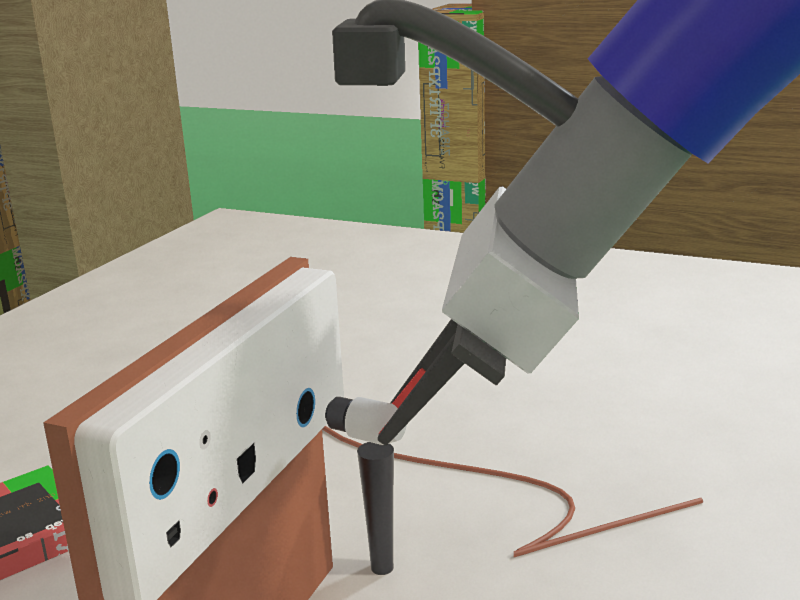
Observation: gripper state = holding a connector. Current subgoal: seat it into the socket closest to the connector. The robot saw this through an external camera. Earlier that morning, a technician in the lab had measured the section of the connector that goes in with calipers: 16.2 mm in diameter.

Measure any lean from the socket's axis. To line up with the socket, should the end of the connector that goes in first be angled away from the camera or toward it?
toward
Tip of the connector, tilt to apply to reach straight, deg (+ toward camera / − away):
5°
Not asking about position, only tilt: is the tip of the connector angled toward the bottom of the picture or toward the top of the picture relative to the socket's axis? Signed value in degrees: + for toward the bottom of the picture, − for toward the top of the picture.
-3
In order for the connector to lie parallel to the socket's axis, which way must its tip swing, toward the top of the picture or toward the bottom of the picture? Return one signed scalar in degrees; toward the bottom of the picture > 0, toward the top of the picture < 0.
3
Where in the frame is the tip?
(331,411)
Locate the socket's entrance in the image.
(305,407)
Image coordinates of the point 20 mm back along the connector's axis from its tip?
(366,419)
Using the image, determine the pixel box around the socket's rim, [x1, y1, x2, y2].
[297, 391, 313, 424]
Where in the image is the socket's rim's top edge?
(308,391)
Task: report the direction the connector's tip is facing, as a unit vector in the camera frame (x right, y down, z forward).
[-0.88, -0.14, 0.46]
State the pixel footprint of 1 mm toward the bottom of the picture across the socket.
2.0
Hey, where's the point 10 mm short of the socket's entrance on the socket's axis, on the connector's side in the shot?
(323,410)
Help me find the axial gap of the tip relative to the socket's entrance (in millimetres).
14.0
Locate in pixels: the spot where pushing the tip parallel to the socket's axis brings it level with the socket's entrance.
(306,407)
